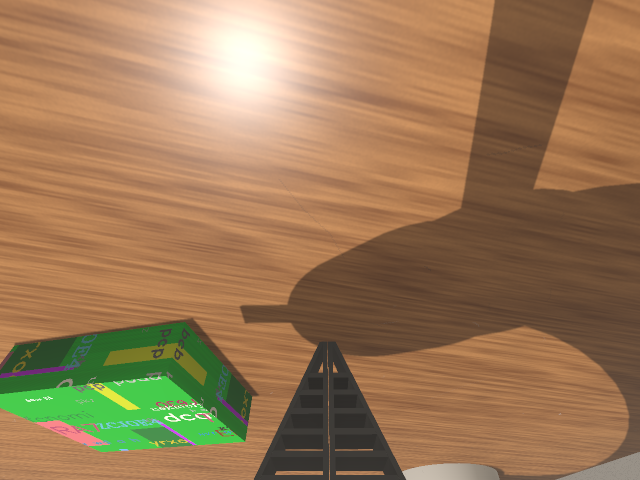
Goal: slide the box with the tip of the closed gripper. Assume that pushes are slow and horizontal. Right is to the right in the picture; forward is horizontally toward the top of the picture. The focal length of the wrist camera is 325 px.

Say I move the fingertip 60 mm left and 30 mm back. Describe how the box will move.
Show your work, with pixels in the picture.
The push goes from [327, 349] to [188, 383].
In the picture, it goes mostly left.
The center of mass is at [137, 396].
The push's line passes through the center of mass.
Pushing left, through the center of mass, slides it with almost no turn.
Answer: It slides along with almost no turn.
